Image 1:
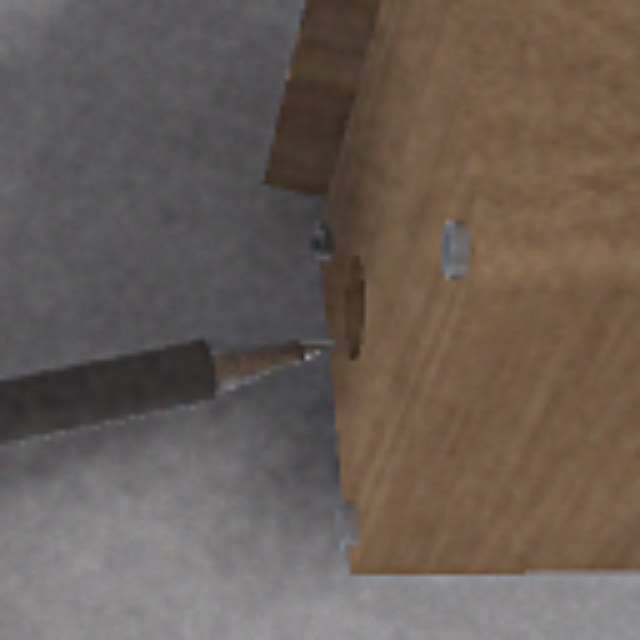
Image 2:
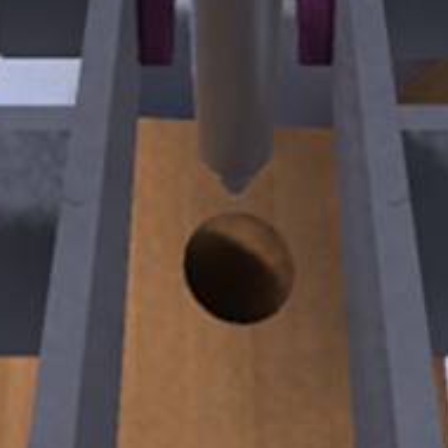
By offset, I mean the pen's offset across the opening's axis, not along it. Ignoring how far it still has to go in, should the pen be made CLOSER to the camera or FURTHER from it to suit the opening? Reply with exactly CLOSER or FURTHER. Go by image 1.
CLOSER
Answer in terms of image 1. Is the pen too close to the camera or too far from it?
Too far
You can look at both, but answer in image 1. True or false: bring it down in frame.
False
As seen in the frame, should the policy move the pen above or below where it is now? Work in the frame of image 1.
Above
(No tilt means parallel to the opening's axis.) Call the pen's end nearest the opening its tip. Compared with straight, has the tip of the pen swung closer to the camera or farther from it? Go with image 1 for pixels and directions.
farther
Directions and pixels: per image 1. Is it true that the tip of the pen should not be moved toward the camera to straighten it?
No
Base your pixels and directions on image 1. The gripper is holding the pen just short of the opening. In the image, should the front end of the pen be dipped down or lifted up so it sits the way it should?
down
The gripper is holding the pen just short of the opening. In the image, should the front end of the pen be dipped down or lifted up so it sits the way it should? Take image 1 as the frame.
down
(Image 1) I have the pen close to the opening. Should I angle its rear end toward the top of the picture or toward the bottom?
Top
